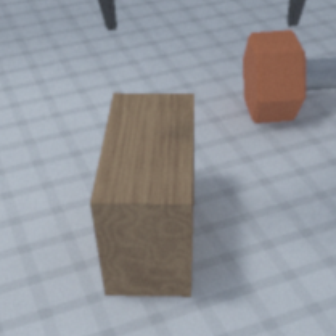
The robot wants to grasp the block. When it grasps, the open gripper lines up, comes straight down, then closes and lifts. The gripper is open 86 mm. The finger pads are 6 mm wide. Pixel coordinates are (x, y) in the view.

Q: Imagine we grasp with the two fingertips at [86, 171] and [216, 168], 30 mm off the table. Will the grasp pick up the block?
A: Yes.
